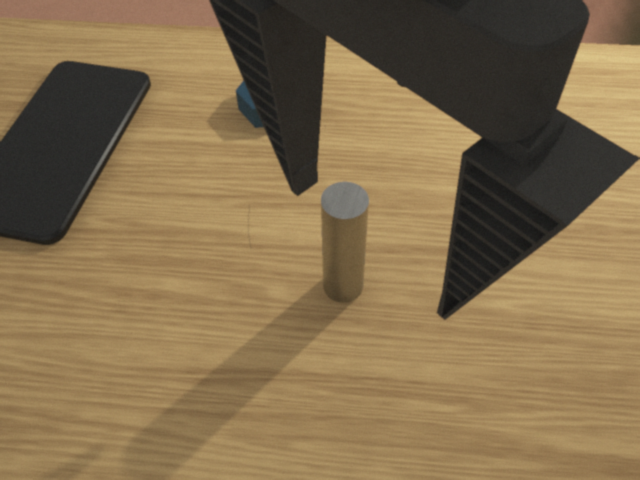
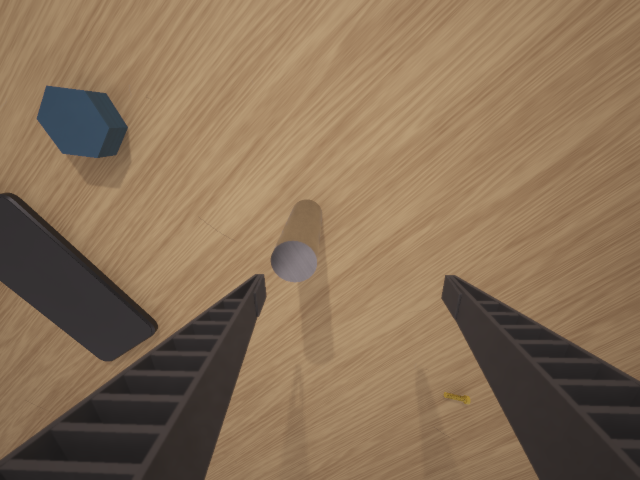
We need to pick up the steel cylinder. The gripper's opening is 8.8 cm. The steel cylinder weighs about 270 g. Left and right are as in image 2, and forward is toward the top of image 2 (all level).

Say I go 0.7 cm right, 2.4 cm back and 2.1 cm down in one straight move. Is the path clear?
Yes
